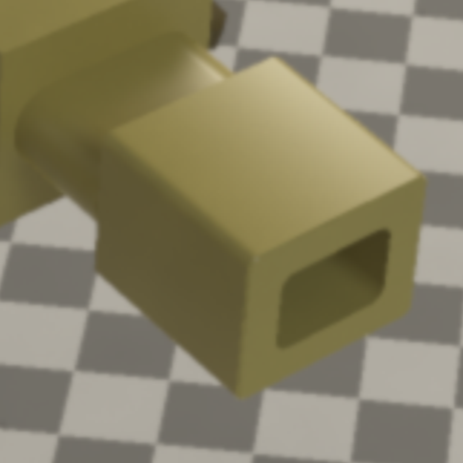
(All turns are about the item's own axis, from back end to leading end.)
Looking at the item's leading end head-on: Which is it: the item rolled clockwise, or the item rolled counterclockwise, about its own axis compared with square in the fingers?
Counterclockwise
